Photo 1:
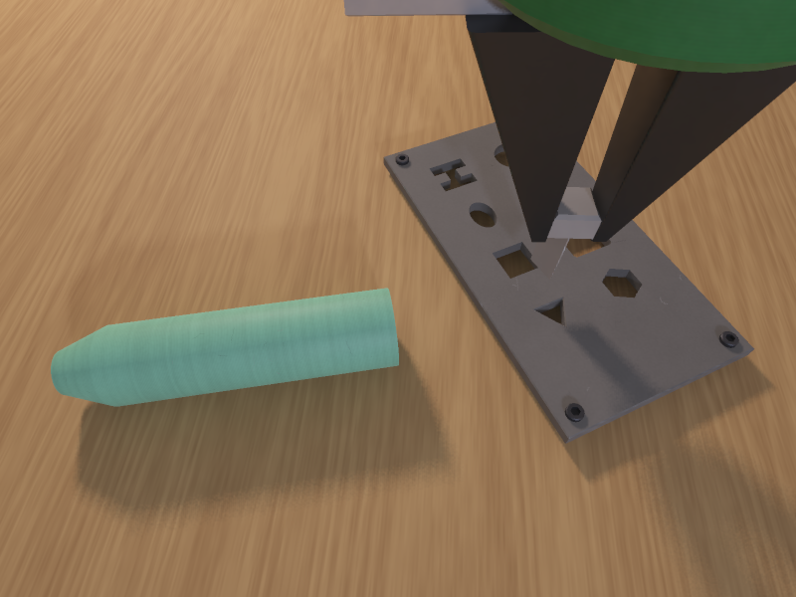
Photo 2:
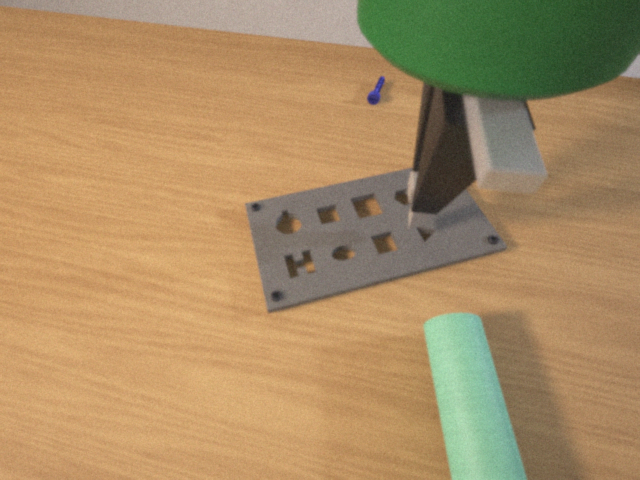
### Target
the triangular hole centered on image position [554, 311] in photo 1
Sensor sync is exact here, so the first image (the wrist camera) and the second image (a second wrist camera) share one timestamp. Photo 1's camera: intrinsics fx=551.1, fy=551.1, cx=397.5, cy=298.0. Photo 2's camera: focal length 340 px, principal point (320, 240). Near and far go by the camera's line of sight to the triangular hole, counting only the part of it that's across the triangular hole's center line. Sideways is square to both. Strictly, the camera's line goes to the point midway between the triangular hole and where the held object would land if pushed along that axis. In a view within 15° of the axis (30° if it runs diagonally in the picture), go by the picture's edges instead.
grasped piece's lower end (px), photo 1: (546, 266)
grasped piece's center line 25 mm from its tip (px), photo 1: (571, 207)
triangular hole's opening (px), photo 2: (425, 232)
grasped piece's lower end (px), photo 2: (413, 222)
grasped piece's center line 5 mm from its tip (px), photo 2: (415, 215)
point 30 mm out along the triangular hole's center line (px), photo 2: (442, 193)
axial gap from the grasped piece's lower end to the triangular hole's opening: 11.8 mm
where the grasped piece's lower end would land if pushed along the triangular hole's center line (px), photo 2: (408, 236)
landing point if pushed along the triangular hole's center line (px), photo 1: (538, 288)
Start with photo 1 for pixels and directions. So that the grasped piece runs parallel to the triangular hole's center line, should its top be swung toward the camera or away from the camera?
toward
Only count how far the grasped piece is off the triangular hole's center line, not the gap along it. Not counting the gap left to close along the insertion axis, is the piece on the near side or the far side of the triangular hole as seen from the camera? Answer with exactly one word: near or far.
far
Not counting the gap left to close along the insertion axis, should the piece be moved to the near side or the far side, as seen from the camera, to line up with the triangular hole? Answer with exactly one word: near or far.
near
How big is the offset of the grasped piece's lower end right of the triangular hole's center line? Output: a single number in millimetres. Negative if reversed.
-7.0
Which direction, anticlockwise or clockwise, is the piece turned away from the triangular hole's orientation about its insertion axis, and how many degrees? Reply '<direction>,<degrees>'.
clockwise,24
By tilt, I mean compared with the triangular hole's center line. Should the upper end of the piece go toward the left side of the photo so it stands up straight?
Yes
